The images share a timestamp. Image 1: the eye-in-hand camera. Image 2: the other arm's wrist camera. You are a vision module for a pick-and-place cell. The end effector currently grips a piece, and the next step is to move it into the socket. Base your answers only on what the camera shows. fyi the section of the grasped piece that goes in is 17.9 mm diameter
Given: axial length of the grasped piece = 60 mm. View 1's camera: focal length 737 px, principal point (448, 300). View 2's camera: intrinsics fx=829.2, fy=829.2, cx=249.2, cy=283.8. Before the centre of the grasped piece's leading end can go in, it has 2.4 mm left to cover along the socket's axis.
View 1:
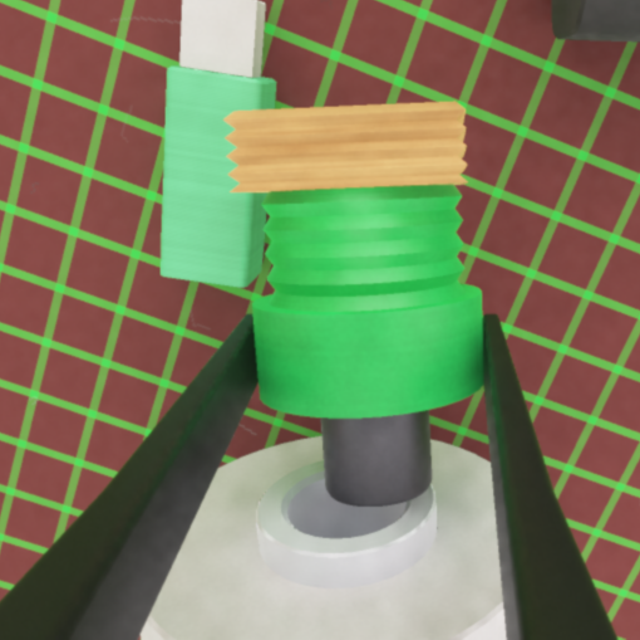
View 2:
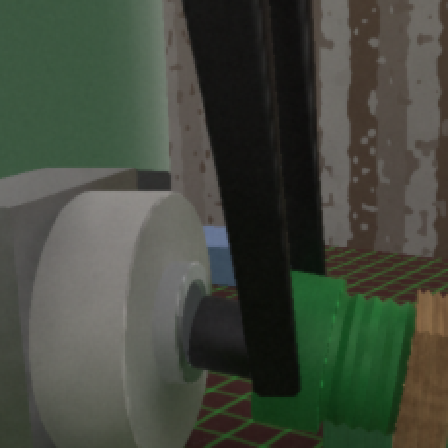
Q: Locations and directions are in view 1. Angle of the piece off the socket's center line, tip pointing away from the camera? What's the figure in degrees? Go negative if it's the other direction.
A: -8.9
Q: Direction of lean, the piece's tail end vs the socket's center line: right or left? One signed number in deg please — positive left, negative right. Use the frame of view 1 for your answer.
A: 0.2
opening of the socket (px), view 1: (347, 499)
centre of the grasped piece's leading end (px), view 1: (379, 485)
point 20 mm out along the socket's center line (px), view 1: (340, 390)
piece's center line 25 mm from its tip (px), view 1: (371, 339)
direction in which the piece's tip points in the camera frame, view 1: [0.04, 0.99, 0.15]
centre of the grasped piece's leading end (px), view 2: (198, 330)
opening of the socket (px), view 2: (196, 322)
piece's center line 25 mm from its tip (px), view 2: (301, 350)
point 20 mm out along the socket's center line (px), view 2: (275, 326)
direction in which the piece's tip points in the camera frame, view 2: [-0.97, -0.17, 0.17]
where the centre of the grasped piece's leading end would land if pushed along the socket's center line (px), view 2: (189, 330)
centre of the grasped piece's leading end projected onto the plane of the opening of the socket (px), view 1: (380, 498)
